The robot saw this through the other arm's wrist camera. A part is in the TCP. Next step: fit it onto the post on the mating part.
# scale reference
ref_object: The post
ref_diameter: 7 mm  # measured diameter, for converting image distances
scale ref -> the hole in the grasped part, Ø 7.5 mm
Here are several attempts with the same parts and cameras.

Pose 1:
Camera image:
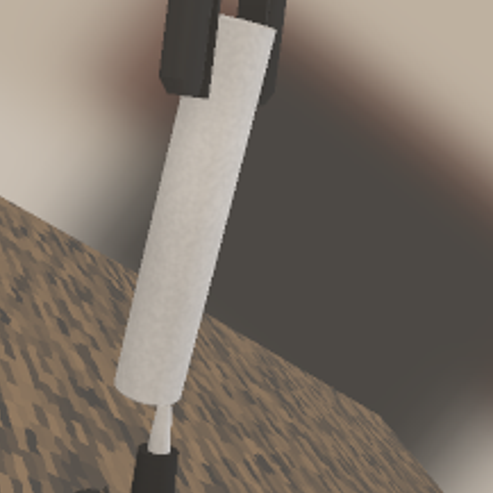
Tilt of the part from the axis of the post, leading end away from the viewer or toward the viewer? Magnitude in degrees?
7° away

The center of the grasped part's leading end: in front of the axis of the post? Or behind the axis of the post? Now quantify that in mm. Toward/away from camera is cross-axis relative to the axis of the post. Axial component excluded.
5.6 mm in front

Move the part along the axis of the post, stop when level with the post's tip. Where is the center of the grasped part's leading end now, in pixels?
(143, 414)

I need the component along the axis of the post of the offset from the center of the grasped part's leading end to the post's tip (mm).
3.7

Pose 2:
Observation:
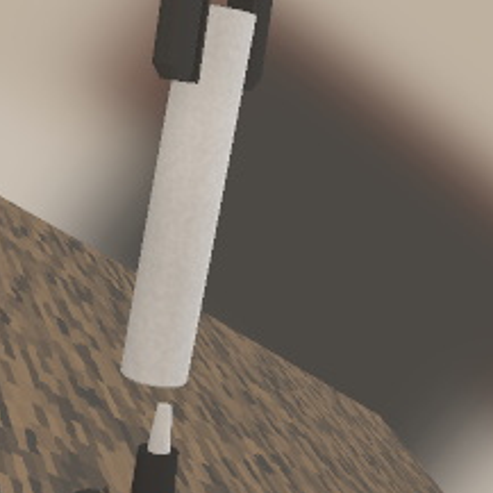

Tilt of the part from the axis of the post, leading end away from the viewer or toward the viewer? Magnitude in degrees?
0°

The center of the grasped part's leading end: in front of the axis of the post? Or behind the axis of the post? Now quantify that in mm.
2.8 mm in front

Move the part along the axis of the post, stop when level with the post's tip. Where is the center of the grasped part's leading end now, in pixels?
(149, 409)

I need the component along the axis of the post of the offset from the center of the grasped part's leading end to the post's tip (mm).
4.9
